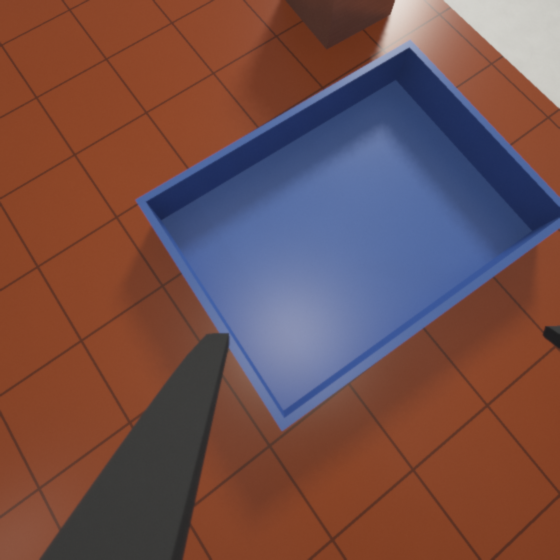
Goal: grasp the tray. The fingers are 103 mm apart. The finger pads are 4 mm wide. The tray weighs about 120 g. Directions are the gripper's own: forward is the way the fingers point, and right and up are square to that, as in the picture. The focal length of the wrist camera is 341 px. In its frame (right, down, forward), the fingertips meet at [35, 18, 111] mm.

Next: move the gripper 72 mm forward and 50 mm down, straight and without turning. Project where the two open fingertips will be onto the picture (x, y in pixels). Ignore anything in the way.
[250, 347] and [429, 343]

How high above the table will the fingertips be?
-7 mm

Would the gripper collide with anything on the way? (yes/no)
yes
